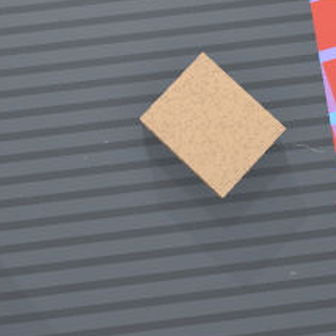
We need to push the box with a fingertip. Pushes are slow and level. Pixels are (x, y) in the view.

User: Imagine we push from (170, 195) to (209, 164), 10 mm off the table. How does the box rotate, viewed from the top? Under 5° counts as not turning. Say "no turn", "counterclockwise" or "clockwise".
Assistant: counterclockwise
